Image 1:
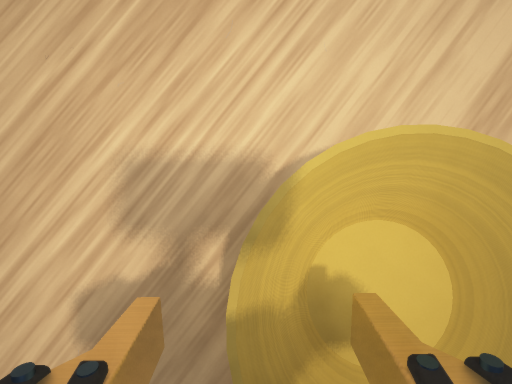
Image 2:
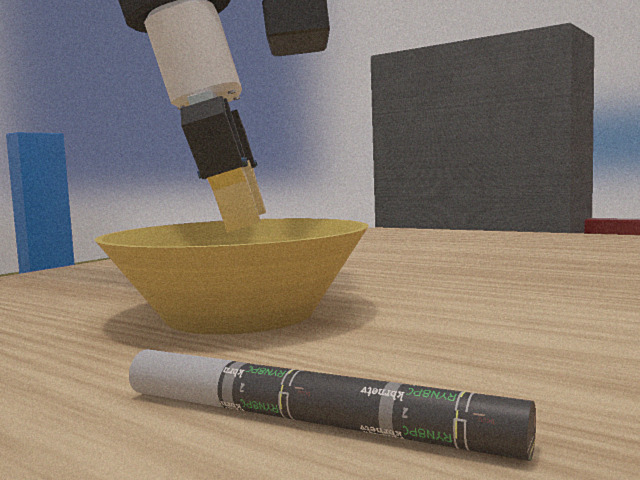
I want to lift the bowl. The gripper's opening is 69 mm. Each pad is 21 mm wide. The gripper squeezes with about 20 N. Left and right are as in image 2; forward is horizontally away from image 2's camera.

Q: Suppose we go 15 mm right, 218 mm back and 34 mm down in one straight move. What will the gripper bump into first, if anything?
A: The bowl
